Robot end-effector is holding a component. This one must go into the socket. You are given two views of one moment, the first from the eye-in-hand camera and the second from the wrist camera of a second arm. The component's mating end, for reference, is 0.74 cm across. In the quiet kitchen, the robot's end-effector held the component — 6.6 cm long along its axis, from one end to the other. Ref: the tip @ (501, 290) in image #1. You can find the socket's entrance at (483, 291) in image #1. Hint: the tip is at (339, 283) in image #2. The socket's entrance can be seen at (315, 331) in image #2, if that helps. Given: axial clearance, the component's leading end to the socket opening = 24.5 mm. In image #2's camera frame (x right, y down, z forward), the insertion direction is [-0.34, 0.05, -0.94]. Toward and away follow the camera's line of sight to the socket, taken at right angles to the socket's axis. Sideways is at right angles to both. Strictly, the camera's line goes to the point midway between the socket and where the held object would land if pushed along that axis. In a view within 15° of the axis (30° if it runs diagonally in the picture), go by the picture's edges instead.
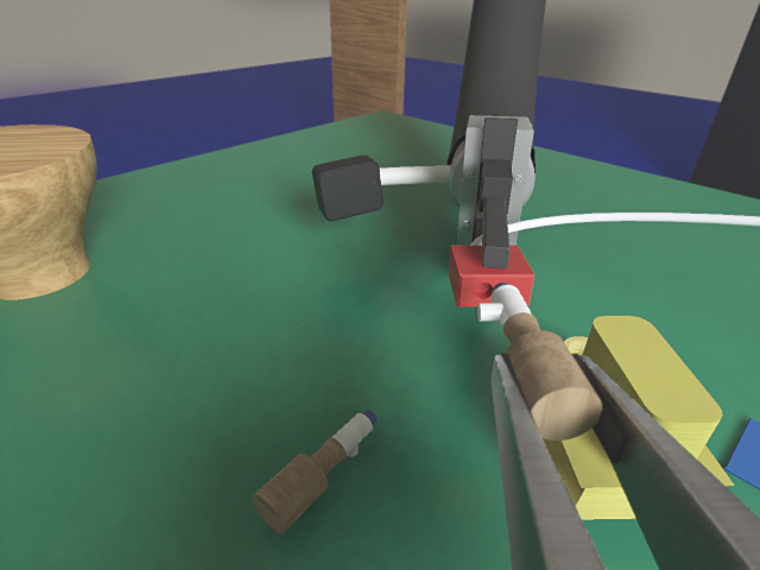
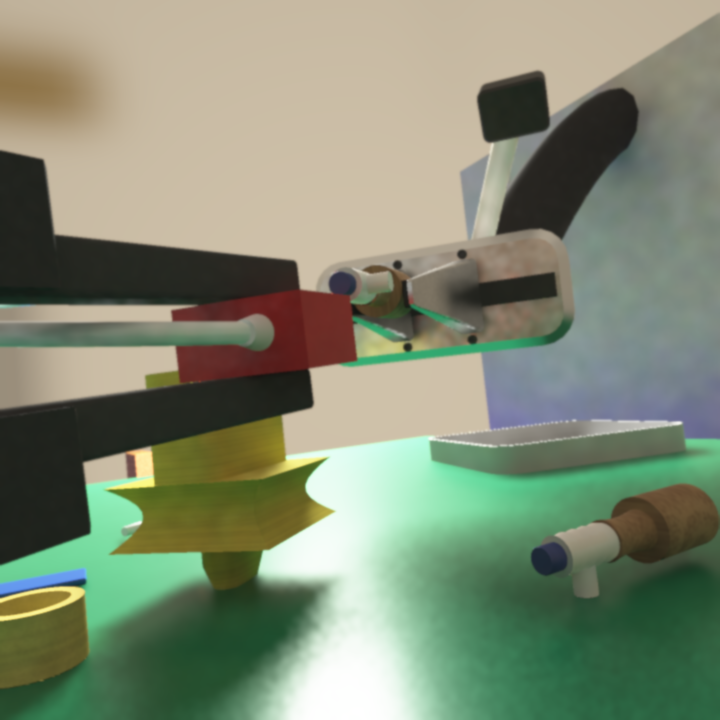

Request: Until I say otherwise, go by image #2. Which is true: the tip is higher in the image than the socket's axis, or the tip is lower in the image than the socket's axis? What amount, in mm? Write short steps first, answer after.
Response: Tip at (339, 283), socket at (315, 331)
Gap along the axis ≈ 24.5 mm
Pushed straight in, it lands at (306, 277)
Its miss has a component of 52.7 px toward the top of the picture
Scale that way ≈ 3.74 px/mm
Offset = 52.7 / 3.74 = 14.1 mm
So: higher, 14.1 mm
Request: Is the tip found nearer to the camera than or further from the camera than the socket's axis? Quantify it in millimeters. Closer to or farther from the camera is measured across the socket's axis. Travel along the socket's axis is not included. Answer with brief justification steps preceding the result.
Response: Image #2: tip at (339, 283), socket at (315, 331)
Image #1: tip at (501, 290), socket at (483, 291)
Let g be the gap along the axis, d the offset away from image #2's camera, and s the offset downward in image #2
s ≈ -14.1 mm
In image #2 it looks 7.7 mm out along the axis: 0.4 g - 0.91 d - 0.09 s = 7.7
In image #1 it looks 1.9 mm out along the axis: 0.53 g + 0.17 d + 0.83 s = 1.9
Solving: g = 24.5 mm, d = 3.7 mm
So: further, 3.7 mm
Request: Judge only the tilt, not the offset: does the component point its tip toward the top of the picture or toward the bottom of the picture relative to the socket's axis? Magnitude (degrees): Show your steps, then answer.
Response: Tip at (339, 283)
50 mm back along its center line: (382, 292)
If it were straight, that would be at (387, 291)
The difference has a component of 1.2 px toward the bottom of the picture
At about 2.66 px/mm, that's 1.2 / 2.66 = 0.5 mm
Its back end leans asin(0.5 / 50) = 1° that way, so its tip points toward the top of the picture
So: up, 1 deg
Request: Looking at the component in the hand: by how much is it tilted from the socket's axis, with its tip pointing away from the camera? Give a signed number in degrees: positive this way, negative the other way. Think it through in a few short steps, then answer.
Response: Tip at (339, 283)
50 mm back along its center line: (382, 292)
If it were straight, that would be at (387, 291)
The difference has a component of 4.7 px further from the camera
At about 2.52 px/mm, that's 4.7 / 2.52 = 1.9 mm
Its back end leans asin(1.9 / 50) = 2° that way, so its tip points nearer to the camera
So: -2
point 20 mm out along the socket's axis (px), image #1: (492, 315)
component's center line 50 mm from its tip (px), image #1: (545, 375)
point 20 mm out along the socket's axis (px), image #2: (342, 330)
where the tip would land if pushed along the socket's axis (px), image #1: (489, 262)
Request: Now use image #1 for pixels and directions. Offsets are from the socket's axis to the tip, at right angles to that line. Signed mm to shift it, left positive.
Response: 6.8 mm
